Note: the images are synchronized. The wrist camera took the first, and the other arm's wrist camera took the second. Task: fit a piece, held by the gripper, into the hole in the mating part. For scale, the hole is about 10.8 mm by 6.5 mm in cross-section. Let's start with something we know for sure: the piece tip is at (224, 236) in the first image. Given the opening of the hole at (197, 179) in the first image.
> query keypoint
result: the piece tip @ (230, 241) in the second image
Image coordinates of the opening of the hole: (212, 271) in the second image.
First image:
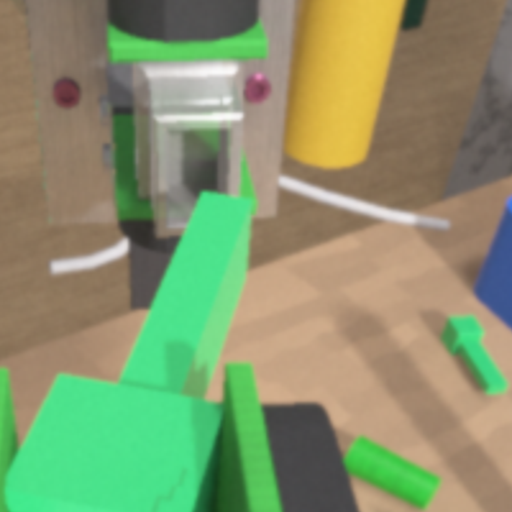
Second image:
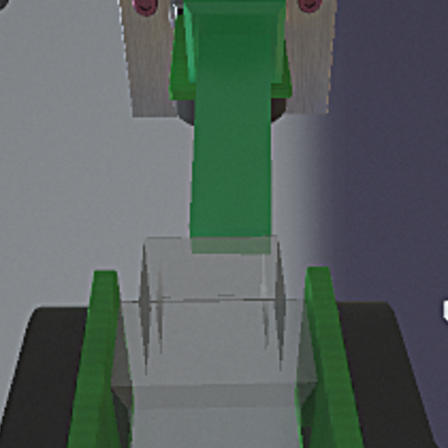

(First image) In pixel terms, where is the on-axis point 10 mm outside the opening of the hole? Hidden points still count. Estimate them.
(206, 225)
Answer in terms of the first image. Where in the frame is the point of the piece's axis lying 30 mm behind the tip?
(150, 427)
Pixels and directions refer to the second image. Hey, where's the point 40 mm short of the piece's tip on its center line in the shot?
(235, 8)
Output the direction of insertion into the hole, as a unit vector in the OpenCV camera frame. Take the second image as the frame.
[0.03, 0.73, -0.69]
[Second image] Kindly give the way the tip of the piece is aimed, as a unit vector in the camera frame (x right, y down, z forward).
[-0.02, 0.90, -0.43]
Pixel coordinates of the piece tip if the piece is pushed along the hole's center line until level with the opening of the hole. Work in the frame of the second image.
(233, 286)
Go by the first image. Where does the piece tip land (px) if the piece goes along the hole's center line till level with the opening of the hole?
(217, 198)
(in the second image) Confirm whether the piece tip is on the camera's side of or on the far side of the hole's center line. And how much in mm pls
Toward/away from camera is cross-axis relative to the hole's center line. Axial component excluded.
far side, 2 mm
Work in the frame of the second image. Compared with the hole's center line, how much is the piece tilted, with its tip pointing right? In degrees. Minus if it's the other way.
-3
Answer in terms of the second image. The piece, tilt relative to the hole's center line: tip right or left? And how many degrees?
left, 3°
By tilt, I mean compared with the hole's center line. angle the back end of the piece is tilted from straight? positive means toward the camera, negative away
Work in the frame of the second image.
+18°
